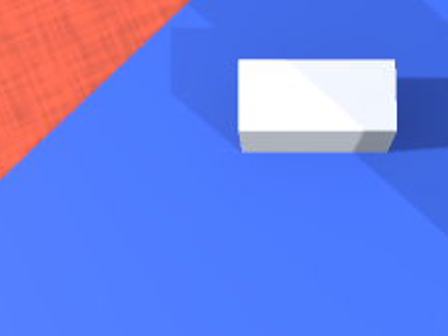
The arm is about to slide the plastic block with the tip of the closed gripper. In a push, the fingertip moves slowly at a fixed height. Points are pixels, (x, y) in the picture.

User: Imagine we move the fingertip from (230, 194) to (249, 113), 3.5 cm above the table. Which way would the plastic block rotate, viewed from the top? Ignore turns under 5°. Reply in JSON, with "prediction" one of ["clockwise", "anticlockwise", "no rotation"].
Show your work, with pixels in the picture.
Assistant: In the picture, it goes mostly up.
The center of mass is at (315, 108). Projected to the push's height, it's at (316, 99).
The push's line passes left of the center of mass.
Pushing up, left of the center of mass, turns it clockwise.
Answer: {"prediction": "clockwise"}
